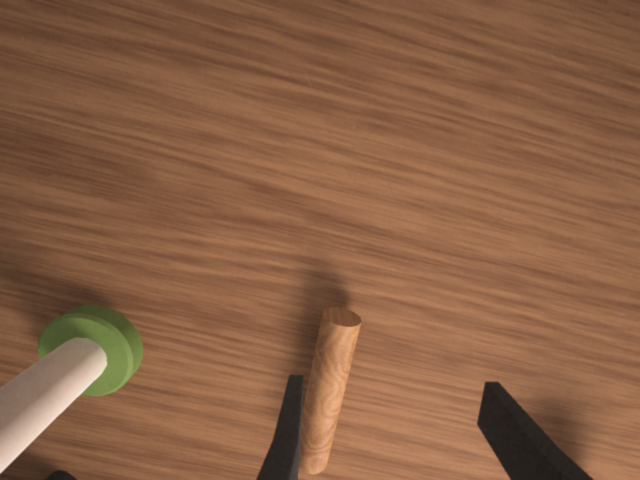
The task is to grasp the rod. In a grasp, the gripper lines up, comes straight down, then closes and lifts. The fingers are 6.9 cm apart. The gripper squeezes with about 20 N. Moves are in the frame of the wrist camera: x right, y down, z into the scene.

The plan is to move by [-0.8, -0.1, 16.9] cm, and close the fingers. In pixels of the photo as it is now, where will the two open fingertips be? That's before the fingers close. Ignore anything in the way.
[303, 304] and [377, 306]

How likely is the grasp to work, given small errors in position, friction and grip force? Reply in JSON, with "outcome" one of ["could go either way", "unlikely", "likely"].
{"outcome": "could go either way"}

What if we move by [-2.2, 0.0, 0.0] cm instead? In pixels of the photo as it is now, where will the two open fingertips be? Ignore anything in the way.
[246, 397] and [424, 403]

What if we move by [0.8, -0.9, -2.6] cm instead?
[323, 412] and [550, 420]

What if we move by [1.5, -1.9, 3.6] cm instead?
[337, 322] and [473, 327]

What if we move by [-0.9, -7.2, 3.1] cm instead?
[287, 216] and [428, 222]
